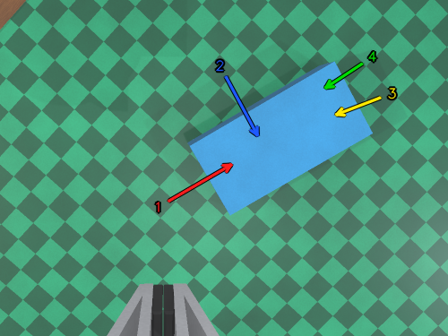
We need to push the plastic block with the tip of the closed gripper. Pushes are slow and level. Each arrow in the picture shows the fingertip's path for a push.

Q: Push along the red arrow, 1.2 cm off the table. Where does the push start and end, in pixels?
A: From [169, 200] to [230, 164]

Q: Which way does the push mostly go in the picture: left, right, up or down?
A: right

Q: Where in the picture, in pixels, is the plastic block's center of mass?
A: [276, 138]

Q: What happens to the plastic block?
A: It slides along with almost no turn.
